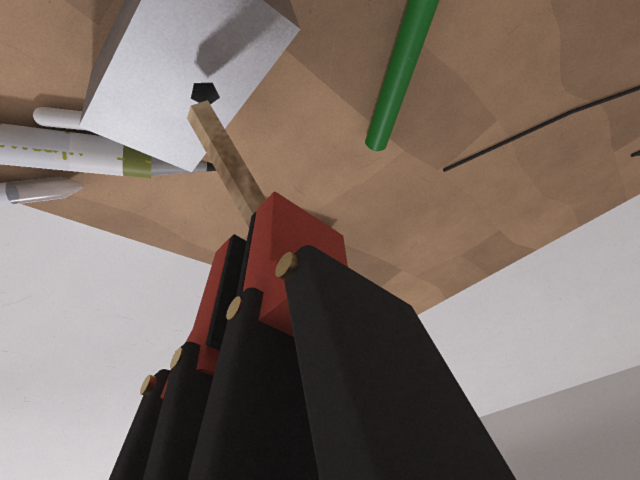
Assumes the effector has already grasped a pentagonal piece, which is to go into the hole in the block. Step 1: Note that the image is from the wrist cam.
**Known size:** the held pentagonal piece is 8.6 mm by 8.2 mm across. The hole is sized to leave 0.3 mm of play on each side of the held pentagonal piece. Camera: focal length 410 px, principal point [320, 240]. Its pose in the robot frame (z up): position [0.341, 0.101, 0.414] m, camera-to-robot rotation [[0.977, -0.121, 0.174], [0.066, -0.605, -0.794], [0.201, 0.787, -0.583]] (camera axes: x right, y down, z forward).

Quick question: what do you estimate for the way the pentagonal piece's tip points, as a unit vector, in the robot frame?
[-0.35, 0.27, -0.90]
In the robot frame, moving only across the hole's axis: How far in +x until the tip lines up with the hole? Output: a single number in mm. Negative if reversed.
+2
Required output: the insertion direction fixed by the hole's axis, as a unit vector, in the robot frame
[0.00, 0.00, -1.00]
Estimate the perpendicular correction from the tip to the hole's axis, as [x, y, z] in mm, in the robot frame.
[1.6, -1.4, 0.0]
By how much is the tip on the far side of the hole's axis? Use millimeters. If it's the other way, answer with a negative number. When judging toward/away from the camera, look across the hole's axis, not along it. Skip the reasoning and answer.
-1
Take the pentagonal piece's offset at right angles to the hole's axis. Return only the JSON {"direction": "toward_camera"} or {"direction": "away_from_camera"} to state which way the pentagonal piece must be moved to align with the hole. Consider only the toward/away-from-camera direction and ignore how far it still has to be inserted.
{"direction": "away_from_camera"}
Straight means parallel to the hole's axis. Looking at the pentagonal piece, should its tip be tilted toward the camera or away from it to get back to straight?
away
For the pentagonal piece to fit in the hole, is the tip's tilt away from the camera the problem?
No
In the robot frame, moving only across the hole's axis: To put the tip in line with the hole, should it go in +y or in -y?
-y
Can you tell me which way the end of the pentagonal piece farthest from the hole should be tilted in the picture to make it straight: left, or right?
Left
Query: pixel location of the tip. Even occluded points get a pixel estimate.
[200, 111]
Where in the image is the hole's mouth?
[204, 93]
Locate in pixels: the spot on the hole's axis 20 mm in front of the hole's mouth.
[207, 133]
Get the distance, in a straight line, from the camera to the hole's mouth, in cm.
14.5 cm
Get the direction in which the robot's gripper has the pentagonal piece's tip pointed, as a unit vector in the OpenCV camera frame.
[-0.51, -0.83, 0.25]
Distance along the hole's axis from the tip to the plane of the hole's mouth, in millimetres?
11 mm
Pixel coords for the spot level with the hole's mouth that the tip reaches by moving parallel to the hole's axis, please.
[199, 90]
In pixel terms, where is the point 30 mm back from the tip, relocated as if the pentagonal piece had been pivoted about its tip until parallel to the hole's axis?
[203, 180]
